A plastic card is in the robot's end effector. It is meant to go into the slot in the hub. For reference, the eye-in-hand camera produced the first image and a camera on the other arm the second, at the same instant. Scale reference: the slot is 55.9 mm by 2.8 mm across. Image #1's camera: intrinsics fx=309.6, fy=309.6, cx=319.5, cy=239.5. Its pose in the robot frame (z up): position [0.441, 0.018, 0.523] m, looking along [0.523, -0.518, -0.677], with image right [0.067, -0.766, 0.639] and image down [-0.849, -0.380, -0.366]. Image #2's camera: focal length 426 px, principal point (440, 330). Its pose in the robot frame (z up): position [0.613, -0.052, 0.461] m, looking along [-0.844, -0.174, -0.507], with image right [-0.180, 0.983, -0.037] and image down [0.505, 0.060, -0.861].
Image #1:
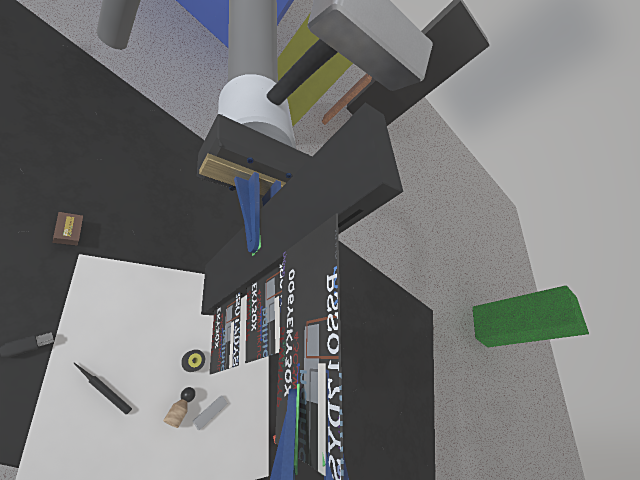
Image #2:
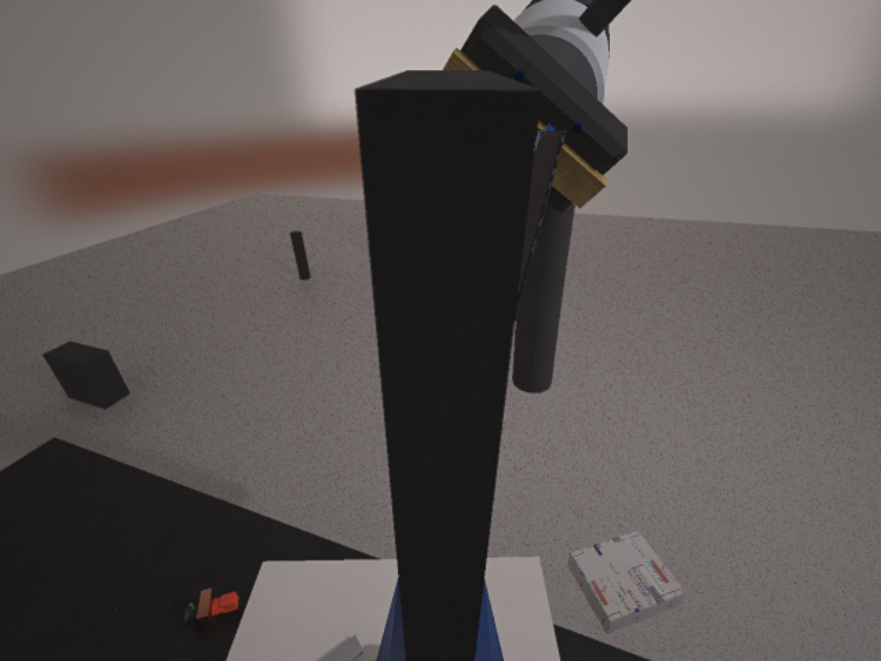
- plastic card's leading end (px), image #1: (306, 236)
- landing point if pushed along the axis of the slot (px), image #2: (539, 275)
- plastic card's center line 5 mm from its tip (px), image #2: (527, 250)

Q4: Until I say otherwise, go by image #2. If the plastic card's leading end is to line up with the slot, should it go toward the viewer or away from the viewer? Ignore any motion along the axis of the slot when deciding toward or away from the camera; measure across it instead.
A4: away

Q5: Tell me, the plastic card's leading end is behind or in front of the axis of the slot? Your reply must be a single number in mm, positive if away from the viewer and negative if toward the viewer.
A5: -6
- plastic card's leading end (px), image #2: (531, 255)
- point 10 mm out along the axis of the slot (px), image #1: (326, 252)
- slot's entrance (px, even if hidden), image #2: (443, 316)
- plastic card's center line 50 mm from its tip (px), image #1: (304, 353)
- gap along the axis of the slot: 11 mm

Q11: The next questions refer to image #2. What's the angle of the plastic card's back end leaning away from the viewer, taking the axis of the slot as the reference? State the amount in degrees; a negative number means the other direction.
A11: 8

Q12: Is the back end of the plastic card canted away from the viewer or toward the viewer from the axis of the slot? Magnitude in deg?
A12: away, 8 degrees

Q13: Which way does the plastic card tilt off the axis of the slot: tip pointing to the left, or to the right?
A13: right

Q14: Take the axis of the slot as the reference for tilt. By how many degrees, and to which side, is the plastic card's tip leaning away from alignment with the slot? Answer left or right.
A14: 2 degrees, right

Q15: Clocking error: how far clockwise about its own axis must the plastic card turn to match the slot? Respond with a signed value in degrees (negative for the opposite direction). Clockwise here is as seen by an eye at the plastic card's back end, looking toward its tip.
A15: 10

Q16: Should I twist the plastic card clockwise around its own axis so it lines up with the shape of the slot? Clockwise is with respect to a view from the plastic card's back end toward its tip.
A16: yes
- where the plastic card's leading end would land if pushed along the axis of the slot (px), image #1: (305, 215)

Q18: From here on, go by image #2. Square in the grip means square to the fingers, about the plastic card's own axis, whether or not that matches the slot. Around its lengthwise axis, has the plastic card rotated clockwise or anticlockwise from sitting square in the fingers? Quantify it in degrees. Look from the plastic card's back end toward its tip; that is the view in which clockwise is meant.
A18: clockwise, 26 degrees
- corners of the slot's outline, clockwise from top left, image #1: (294, 254), (359, 209), (363, 210), (298, 255)
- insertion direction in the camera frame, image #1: [-0.08, -0.88, 0.46]
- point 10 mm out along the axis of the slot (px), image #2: (444, 295)
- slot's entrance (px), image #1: (325, 235)

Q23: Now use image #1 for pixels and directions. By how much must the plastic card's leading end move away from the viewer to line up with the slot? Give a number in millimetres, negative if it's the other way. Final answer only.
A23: 21

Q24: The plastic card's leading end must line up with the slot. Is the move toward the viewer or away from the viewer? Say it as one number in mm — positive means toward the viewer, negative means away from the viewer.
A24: -21

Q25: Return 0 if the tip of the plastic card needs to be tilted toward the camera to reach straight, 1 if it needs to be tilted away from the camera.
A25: 1
